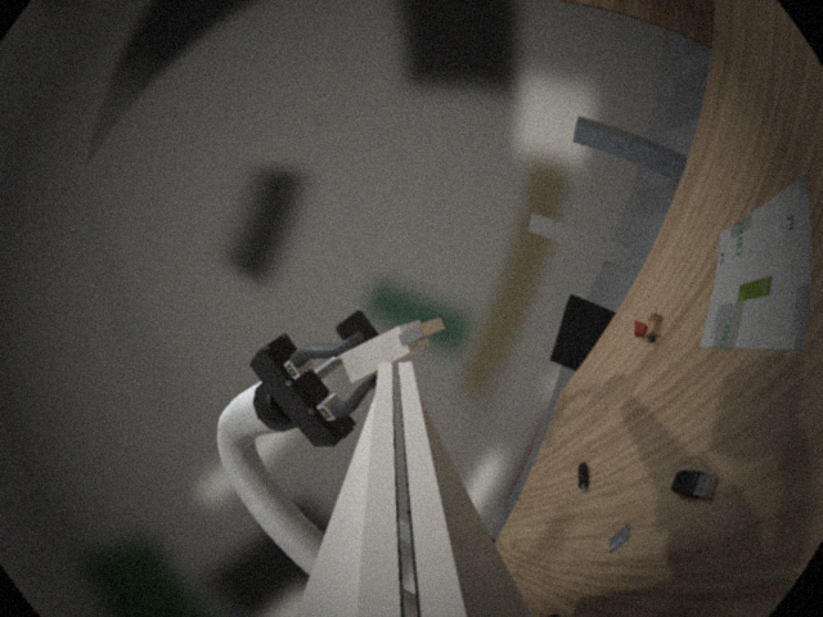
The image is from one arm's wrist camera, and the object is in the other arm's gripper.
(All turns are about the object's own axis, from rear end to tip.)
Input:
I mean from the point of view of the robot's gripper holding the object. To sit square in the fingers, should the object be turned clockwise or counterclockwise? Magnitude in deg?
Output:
clockwise, 19 deg

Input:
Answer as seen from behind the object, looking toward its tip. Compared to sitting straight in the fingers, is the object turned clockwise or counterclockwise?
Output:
counterclockwise

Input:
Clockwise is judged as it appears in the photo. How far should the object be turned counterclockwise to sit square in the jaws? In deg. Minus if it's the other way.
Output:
19
